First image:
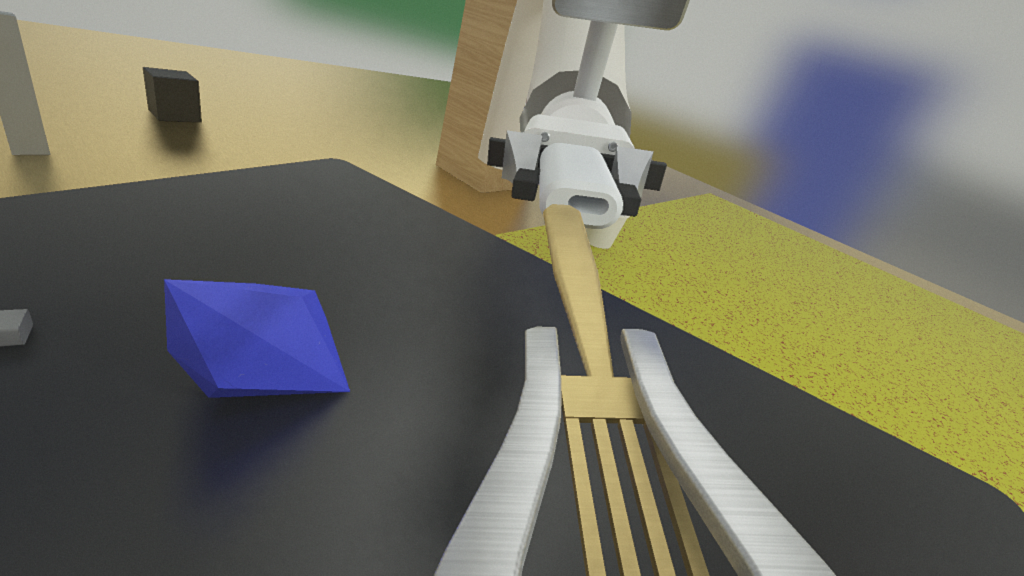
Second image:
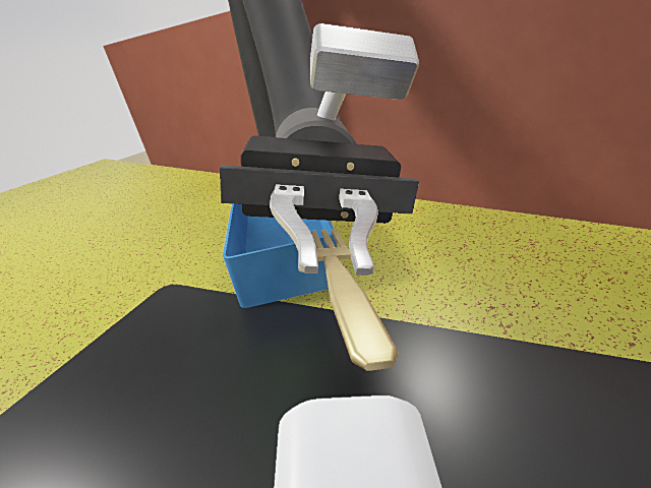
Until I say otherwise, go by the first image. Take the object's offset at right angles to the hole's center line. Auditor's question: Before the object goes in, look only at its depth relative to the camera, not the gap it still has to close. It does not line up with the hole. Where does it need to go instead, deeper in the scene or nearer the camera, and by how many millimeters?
Deeper in the scene, 5.3 mm
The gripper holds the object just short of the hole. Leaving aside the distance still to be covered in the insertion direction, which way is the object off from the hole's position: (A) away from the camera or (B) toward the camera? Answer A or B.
B
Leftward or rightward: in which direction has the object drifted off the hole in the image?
Leftward
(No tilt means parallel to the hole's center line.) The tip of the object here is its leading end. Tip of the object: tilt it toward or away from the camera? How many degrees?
Away, 11.6°
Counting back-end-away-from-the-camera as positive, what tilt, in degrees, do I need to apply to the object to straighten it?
-11.6 degrees
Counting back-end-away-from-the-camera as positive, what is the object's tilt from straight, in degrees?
11.6 degrees
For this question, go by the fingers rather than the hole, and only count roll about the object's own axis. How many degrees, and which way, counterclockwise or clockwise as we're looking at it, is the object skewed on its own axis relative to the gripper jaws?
5.2 degrees clockwise
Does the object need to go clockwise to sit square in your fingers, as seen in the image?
No
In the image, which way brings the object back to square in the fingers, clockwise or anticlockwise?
anticlockwise
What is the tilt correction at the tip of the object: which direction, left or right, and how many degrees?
Right, 2.9°
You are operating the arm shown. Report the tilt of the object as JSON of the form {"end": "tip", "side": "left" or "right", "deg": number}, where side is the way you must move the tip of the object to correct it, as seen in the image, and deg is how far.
{"end": "tip", "side": "right", "deg": 2.9}
